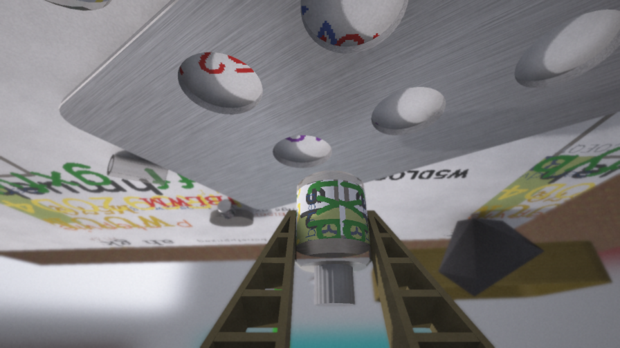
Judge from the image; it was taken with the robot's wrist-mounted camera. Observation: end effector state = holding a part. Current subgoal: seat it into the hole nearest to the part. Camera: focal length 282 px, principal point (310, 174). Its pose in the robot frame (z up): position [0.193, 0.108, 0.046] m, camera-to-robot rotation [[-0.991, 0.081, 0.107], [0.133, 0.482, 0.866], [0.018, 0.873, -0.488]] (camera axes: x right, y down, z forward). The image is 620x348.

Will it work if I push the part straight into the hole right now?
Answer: Not yet. Move the part 12 mm to the left and 11 mm further from the camera. Then push it straight in.

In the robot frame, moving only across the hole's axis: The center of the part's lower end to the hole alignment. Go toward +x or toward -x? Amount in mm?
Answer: 13 mm +x

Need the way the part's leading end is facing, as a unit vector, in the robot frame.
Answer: [-0.02, 0.01, -1.00]

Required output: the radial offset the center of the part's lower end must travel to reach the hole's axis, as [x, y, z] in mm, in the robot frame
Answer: [13.0, 9.8, 0.0]

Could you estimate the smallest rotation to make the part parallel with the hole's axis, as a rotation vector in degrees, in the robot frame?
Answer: [0, -1, 0]

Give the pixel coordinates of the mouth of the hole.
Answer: (302, 153)

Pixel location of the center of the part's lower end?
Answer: (330, 184)

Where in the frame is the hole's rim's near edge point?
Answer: (300, 135)

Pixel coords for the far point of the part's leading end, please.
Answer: (329, 196)

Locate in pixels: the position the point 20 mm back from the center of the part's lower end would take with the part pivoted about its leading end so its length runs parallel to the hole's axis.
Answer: (333, 231)

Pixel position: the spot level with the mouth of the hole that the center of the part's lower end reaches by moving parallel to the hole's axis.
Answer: (327, 138)
